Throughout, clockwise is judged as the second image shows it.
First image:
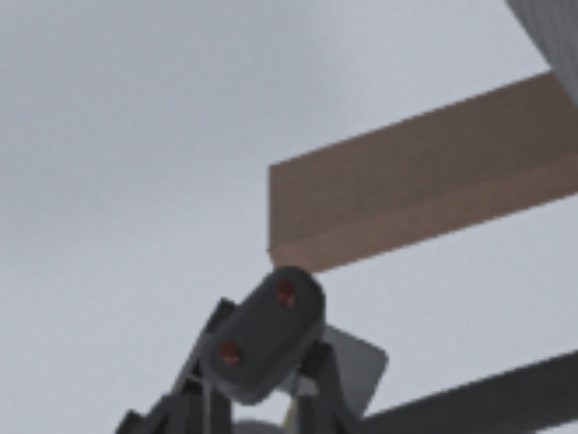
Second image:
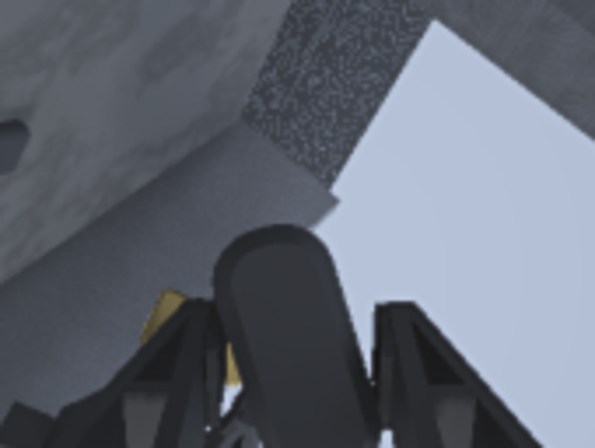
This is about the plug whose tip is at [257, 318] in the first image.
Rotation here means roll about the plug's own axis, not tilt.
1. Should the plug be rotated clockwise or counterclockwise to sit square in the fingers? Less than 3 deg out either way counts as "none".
Clockwise

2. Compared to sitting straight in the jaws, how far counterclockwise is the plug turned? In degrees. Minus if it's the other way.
18

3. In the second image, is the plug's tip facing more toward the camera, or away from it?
Away
